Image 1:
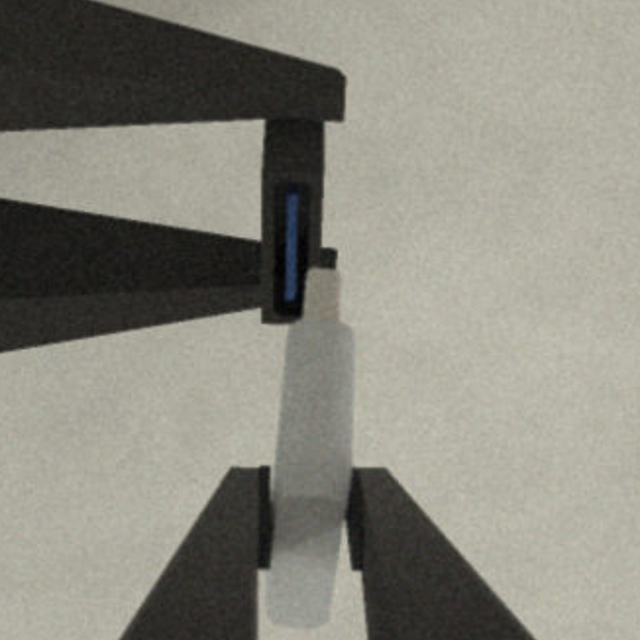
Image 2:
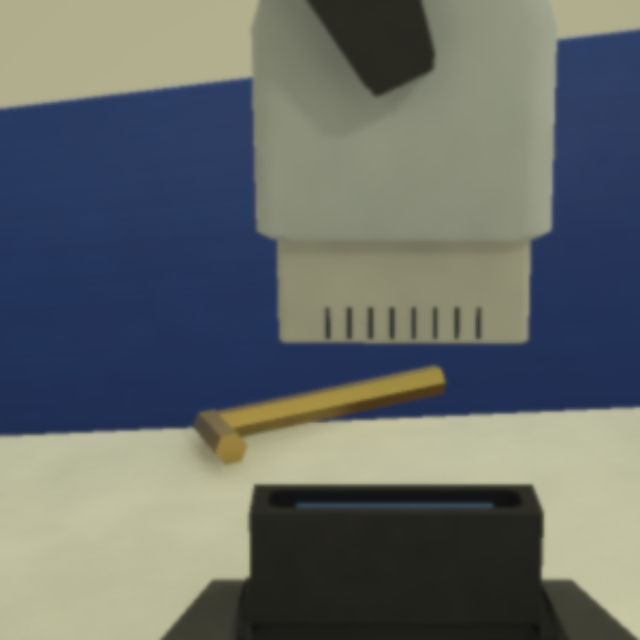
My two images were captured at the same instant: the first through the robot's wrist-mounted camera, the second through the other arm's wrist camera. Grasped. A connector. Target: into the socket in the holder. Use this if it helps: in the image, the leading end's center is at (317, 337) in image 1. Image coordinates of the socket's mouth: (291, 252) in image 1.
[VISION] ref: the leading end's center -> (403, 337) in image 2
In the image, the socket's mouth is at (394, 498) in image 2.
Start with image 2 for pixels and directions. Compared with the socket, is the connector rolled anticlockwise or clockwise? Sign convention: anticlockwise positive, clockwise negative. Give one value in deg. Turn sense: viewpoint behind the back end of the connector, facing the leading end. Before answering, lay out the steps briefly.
Across its leading end, its midline runs from (280, 337) to (526, 338)
Matched to the socket, that would run from (280, 339) to (526, 336)
So it's rolled about 3° clockwise
Answer: -3

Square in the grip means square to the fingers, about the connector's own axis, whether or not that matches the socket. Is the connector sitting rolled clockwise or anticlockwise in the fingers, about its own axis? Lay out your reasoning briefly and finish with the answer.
Across its leading end, its midline runs from (280, 337) to (526, 338)
Square in the fingers, that would run from (280, 339) to (526, 336)
So it's rolled about 3° clockwise
Answer: Clockwise

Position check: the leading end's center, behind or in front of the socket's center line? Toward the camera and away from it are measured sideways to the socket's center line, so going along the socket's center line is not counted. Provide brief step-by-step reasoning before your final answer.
Image 2: leading end at (403, 337), socket at (394, 498)
Image 1: leading end at (317, 337), socket at (291, 252)
Let g be the gap along the axis, d the offset away from image 2's camera, and s the offset to the right in image 2
s ≈ 0.7 mm
In image 2 it looks 17.1 mm out along the axis: 0.94 g + 0.35 d = 17.1
In image 1 it looks 4.1 mm across the axis (right is positive): 1.0 d - 0.03 s = 4.1
Solving: g = 16.7 mm, d = 4.1 mm
Answer: Behind

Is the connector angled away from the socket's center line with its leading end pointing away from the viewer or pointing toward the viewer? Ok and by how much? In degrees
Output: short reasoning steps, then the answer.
If it were straight, the connector would be seen about 76° from end-on
It's seen about 74° from end-on
Its back end leans 76 - 74 = 2° toward the viewer, so its leading end points away from the viewer
Answer: Away, 2 degrees

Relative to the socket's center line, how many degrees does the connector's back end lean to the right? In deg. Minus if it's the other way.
-1

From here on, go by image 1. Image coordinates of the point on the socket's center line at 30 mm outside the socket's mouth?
(286, 403)

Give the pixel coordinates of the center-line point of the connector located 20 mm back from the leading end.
(310, 446)

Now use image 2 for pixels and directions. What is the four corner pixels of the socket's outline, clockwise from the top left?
(269, 489), (518, 489), (524, 507), (267, 507)

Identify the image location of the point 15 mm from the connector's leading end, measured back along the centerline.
(403, 198)

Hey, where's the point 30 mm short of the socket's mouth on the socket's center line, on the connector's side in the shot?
(397, 220)

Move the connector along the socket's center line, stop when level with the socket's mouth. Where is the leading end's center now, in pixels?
(401, 485)

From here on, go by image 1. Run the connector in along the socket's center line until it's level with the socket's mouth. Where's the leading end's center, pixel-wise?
(318, 257)
